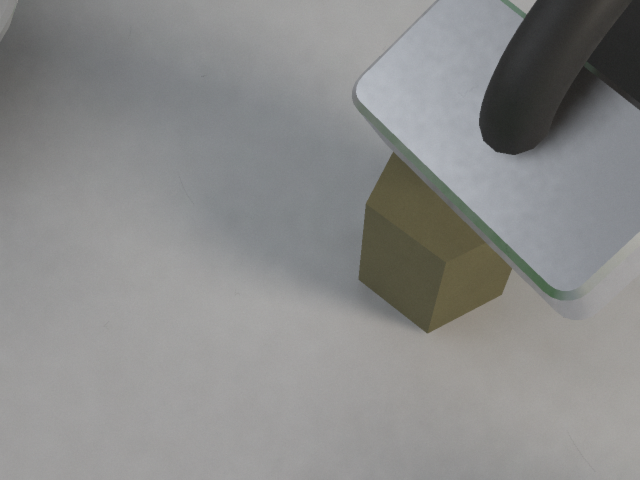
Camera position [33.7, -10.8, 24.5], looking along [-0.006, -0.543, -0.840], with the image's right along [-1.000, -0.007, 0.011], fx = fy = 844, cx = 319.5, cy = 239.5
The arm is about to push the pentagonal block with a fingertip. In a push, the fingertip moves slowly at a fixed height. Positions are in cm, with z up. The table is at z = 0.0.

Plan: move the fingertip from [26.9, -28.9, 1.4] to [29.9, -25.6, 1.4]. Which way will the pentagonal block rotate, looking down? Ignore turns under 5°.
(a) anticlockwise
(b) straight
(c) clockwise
b
